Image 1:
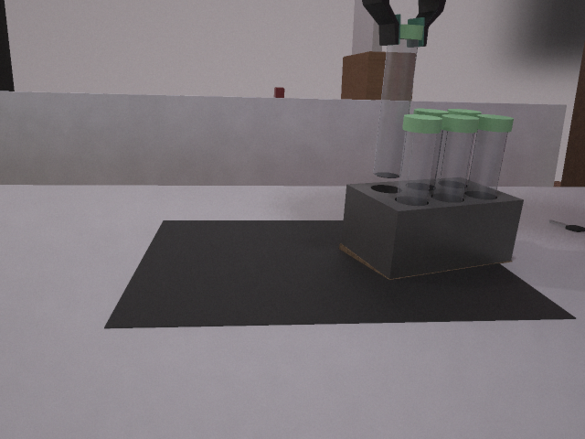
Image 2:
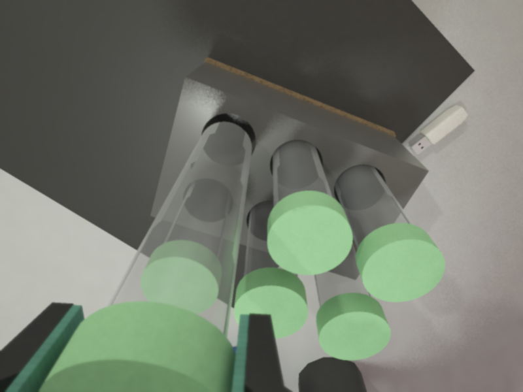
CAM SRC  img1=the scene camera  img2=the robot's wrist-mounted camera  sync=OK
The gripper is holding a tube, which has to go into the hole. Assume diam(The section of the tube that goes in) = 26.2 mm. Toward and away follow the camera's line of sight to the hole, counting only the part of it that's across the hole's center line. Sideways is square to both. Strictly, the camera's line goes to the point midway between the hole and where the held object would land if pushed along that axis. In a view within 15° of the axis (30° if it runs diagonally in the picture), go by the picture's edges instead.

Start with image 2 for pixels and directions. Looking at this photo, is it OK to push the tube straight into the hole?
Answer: Yes. It's lined up and straight, so guide it straight in.
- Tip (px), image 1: (387, 175)
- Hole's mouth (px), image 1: (386, 188)
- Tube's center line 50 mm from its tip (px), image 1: (393, 121)
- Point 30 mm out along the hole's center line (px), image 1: (390, 157)
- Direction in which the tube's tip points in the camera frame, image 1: [-0.06, 0.95, 0.32]
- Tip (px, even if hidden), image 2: (225, 147)
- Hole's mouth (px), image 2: (228, 140)
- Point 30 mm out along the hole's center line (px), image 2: (221, 162)
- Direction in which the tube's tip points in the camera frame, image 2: [0.01, -0.49, 0.87]
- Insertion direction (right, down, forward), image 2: [0.01, -0.49, 0.87]
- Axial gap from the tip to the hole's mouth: 13.1 mm
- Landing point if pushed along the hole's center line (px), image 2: (228, 138)
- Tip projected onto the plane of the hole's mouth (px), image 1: (385, 188)
